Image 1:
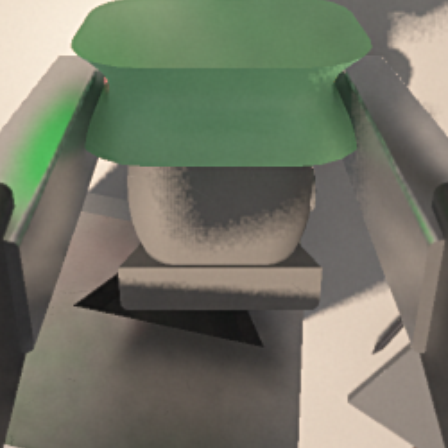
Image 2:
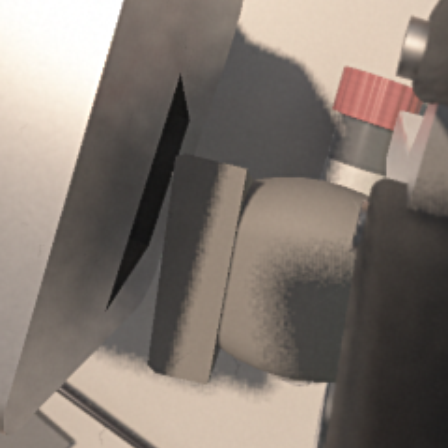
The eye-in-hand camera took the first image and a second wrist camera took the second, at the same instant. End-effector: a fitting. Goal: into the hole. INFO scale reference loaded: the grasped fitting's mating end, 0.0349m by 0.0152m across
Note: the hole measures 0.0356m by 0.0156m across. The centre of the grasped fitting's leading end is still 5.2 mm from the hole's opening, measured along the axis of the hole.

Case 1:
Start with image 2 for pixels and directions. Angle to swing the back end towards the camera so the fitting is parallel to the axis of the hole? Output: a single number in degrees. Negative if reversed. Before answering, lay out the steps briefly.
If it were straight, the fitting would be seen about 82° from end-on
It's seen about 78° from end-on
Its back end leans 82 - 78 = 4° towards the camera, so its leading end points away from the camera
Answer: -4
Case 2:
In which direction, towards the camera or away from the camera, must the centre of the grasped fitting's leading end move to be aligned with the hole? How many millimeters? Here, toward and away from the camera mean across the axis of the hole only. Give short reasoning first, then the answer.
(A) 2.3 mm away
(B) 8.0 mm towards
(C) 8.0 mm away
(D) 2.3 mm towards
Image 2: leading end at (175, 250), hole at (156, 190)
Image 1: leading end at (219, 283), hole at (175, 298)
Let g be the gap along the axis, d the offset away from image 2's camera, and s the offset downward in image 2
s ≈ 7.3 mm
In image 2 it looks 5.5 mm out along the axis: 0.98 g + 0.19 d - 0.01 s = 5.5
In image 1 it looks 3.7 mm out along the axis: 0.76 g + 0.61 d - 0.23 s = 3.7
Solving: g = 5.2 mm, d = 2.3 mm
Answer: D
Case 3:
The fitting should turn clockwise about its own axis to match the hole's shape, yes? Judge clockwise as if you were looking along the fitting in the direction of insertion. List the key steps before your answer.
Across its leading end, its midline runs from (162, 340) to (189, 148)
Matched to the hole, that would run from (157, 346) to (194, 145)
So it's rolled about 9° counterclockwise
Answer: yes
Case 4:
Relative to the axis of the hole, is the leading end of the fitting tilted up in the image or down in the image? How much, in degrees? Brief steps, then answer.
Leading end at (175, 250)
20 mm back along its center line: (303, 281)
If it were straight, that would be at (298, 295)
The difference has a component of 15.3 px up in the image
At about 6.37 px/mm, that's 15.3 / 6.37 = 2.4 mm
Its back end leans asin(2.4 / 20) = 7° that way, so its leading end points down in the image
Answer: 7° down
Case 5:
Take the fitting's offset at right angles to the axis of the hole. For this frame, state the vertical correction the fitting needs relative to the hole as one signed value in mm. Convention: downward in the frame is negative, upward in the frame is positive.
+7.3 mm
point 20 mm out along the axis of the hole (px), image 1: (188, 210)
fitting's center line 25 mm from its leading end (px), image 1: (220, 167)
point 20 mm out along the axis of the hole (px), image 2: (284, 240)
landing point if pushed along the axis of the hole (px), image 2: (141, 237)
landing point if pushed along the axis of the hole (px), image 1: (215, 304)
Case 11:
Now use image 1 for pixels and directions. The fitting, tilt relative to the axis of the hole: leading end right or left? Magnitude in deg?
8° right
